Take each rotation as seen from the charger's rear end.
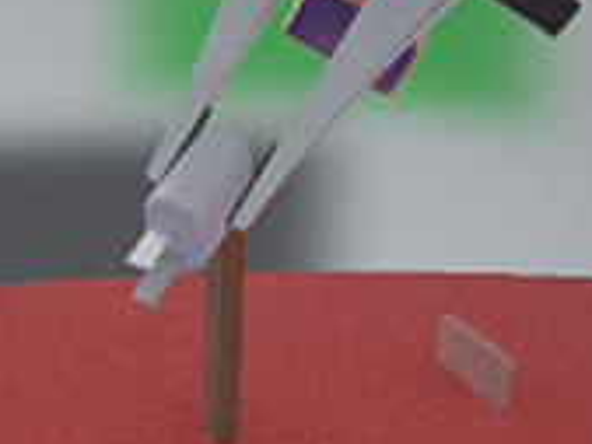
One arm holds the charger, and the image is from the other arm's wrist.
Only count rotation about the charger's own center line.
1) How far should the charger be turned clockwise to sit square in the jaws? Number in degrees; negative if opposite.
-19
